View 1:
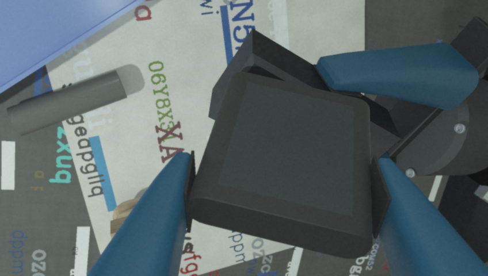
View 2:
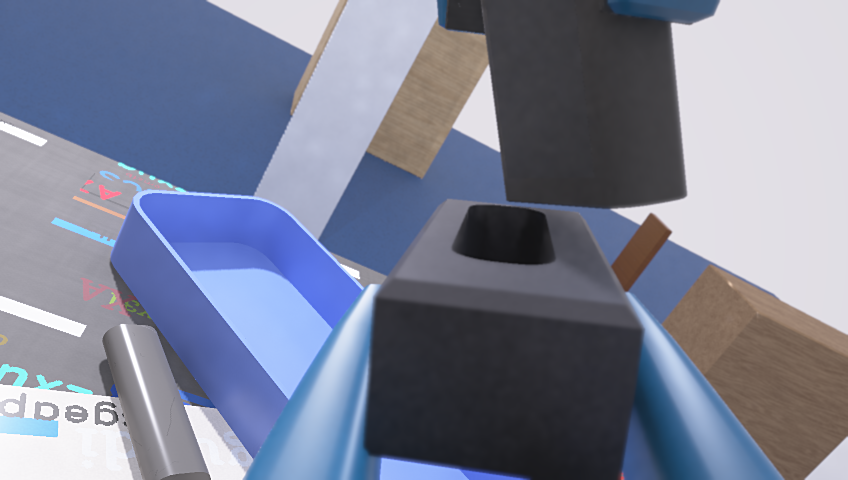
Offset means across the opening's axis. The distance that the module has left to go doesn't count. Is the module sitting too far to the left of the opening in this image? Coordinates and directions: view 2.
No
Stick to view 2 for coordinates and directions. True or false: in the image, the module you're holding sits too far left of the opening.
False
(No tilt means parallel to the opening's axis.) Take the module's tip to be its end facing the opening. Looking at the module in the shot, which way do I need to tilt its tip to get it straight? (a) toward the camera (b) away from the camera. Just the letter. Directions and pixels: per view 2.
b
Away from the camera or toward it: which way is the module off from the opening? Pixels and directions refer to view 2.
away
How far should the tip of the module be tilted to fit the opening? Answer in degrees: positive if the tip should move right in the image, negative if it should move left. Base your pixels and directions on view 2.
-14°
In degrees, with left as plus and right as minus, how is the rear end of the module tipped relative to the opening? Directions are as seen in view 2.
+14°
